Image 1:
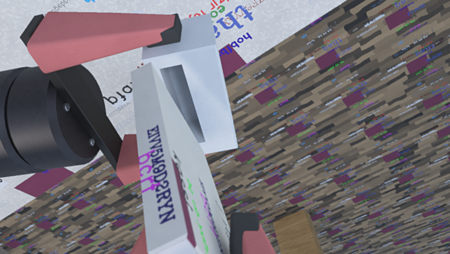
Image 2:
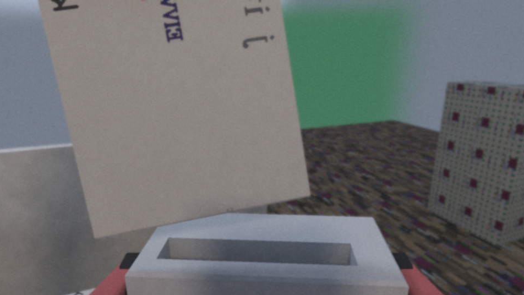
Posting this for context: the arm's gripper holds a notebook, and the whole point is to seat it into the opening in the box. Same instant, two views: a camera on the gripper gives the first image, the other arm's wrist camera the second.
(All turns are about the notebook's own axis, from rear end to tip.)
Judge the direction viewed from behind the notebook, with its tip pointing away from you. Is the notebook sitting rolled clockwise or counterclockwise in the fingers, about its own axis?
counterclockwise
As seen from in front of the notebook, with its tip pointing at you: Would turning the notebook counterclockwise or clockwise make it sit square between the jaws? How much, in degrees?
counterclockwise, 24.1°
